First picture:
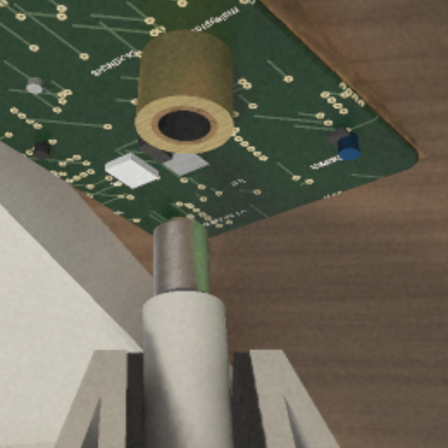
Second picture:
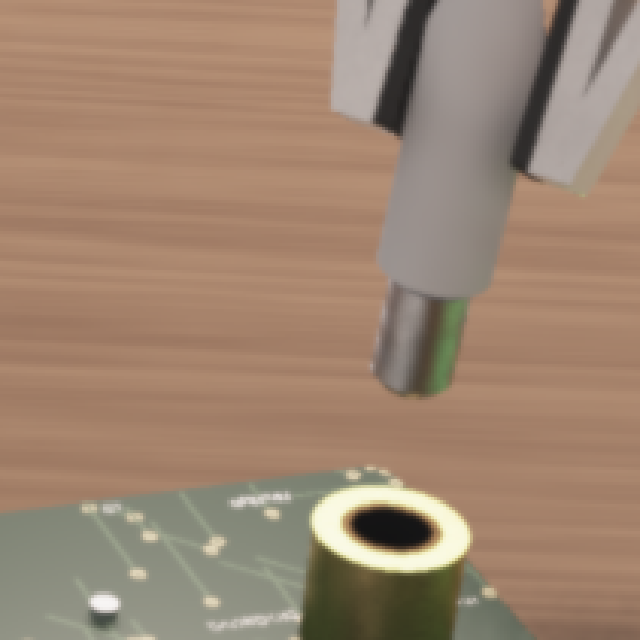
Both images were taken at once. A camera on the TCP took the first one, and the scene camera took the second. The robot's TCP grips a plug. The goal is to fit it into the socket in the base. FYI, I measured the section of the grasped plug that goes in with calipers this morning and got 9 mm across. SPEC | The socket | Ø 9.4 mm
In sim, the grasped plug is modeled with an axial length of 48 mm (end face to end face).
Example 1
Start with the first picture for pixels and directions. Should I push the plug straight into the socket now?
Not yet. Swing the plug's back end 4° left, pivoting on its tip. Shift the plug 1.7 mm toward the camera. Then guide it straight in.
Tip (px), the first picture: (180, 226)
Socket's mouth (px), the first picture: (184, 125)
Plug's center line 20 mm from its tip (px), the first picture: (185, 348)
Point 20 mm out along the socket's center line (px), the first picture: (180, 227)
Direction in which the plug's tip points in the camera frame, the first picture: [0.00, -0.74, 0.67]
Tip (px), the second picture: (409, 384)
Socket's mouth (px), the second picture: (391, 528)
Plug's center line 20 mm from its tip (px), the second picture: (446, 217)
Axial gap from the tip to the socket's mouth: 18.8 mm
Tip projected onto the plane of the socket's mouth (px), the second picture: (387, 535)
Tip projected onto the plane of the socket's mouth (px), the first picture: (184, 131)
